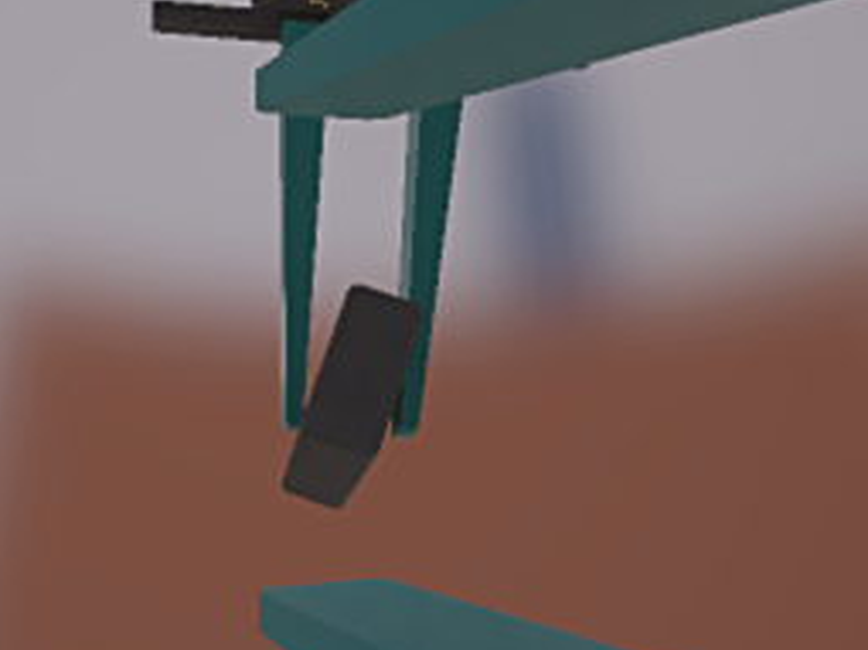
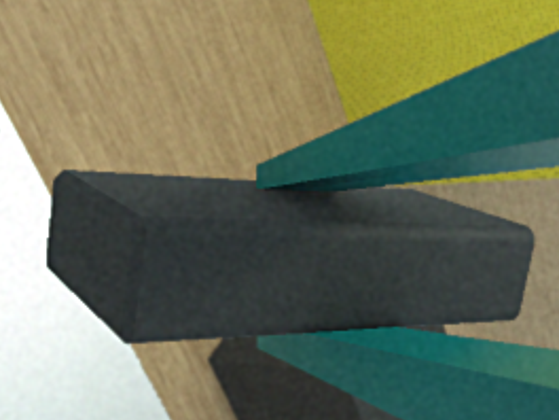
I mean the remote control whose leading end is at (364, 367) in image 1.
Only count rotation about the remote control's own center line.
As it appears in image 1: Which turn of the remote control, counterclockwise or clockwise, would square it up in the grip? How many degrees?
counterclockwise, 15.6°

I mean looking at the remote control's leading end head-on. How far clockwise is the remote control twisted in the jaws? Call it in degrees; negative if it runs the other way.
15.6

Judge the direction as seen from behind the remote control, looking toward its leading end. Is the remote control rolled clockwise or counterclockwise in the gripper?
counterclockwise

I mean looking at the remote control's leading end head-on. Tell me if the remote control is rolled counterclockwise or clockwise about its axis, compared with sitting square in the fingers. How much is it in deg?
clockwise, 15.6°
